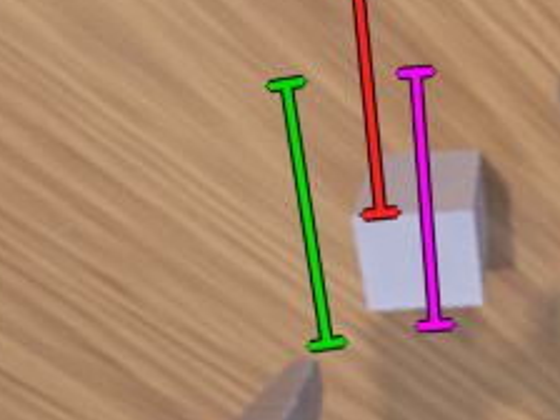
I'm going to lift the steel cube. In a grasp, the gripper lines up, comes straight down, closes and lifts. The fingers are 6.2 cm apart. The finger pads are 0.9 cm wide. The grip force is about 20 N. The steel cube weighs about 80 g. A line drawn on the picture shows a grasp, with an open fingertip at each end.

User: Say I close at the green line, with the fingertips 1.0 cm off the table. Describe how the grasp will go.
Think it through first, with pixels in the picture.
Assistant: Open fingertips: (327, 344) and (286, 84)
Way in: clear.
Between the pads: nothing. They close 0.7 cm to the side of it.
Answer: The fingers miss it, and close on air.
